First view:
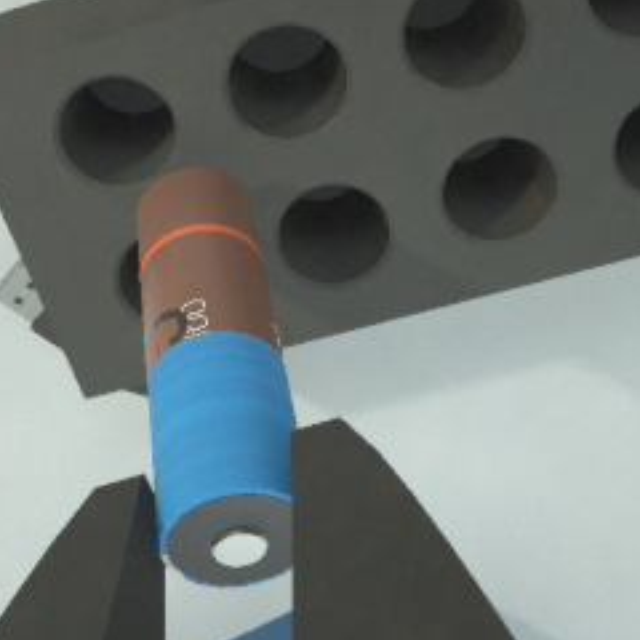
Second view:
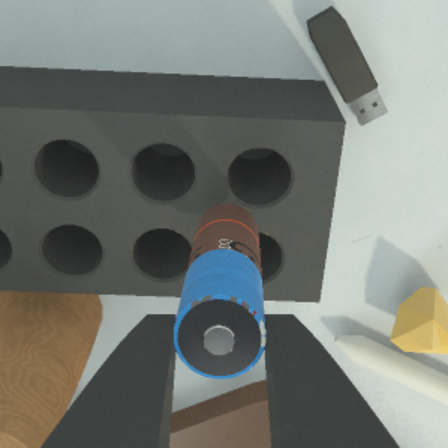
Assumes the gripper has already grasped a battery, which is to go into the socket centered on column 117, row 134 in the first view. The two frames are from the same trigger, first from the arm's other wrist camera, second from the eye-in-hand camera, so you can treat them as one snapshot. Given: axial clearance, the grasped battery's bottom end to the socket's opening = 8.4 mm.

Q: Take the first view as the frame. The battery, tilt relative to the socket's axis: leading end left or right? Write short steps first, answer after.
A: Leading end at (194, 213)
50 mm back along its center line: (222, 423)
If it were straight, that would be at (184, 375)
The difference has a component of 47.2 px right
At about 7.03 px/mm, that's 47.2 / 7.03 = 6.7 mm
Its back end leans asin(6.7 / 50) = 8° that way, so its leading end points left
So: Left
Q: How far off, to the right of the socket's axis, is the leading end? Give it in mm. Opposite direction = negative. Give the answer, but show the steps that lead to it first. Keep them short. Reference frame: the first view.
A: Leading end at (194, 213), socket at (117, 134)
Gap along the axis ≈ 8.4 mm
Pushed straight in, it lands at (195, 193)
Its miss has a component of 85.9 px right
Scale that way ≈ 5.39 px/mm
Offset = 85.9 / 5.39 = 15.9 mm
So: 15.9
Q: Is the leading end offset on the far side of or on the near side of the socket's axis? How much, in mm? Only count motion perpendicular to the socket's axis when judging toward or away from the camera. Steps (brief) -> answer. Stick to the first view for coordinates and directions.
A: The first view: leading end at (194, 213), socket at (117, 134)
The second view: leading end at (227, 233), socket at (252, 259)
Let g be the gap along the axis, d the offset away from the first view's camera, and s the offset to the right in the first view
s ≈ 16.0 mm
In the first view it looks 10.6 mm out along the axis: 0.4 g + 0.91 d - 0.09 s = 10.6
In the second view it looks -9.2 mm out along the axis: 0.56 g - 0.68 d - 0.47 s = -9.2
Solving: g = 8.5 mm, d = 9.5 mm
So: 9.5 mm to the far side
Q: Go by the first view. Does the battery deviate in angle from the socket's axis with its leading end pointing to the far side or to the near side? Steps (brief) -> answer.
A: Leading end at (194, 213)
50 mm back along its center line: (222, 423)
If it were straight, that would be at (184, 375)
The difference has a component of 48.5 px to the far side
At about 5.79 px/mm, that's 48.5 / 5.79 = 8.4 mm
Its back end leans asin(8.4 / 50) = 10° that way, so its leading end points to the near side
So: Near side
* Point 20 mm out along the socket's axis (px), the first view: (106, 181)
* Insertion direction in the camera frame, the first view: [0.00, -0.43, 0.90]
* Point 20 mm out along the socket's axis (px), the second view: (255, 293)
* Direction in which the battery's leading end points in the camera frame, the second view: [0.04, -0.23, 0.97]
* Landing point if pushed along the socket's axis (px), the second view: (227, 220)
